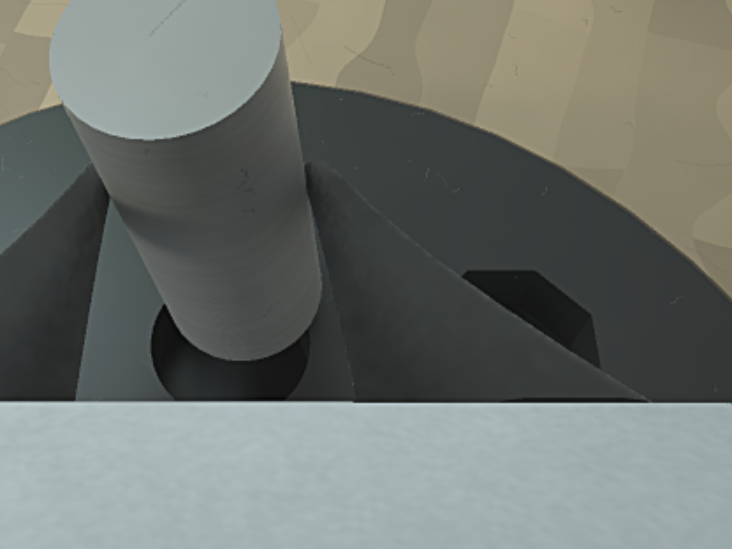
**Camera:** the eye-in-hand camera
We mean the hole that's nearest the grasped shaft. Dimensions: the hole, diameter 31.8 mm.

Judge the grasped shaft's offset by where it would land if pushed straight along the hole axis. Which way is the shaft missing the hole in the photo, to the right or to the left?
It's missing it to the right.

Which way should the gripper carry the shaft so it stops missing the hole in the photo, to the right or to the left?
It should carry it to the left.

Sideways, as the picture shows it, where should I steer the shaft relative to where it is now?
Further left

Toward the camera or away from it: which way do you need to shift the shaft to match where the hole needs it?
Toward

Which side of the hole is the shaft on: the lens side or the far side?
the far side

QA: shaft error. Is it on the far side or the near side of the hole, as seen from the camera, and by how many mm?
Far side, 9.2 mm

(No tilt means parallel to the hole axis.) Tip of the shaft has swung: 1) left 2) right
2

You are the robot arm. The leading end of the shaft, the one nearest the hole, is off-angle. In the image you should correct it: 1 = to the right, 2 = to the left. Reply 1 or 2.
2
